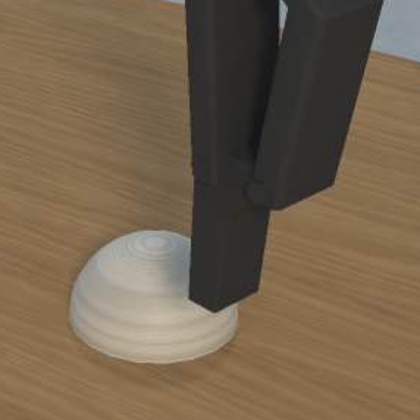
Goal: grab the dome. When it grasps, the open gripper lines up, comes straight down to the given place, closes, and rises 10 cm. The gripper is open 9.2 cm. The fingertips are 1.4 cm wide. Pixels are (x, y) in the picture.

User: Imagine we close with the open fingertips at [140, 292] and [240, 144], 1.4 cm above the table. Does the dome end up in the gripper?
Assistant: No
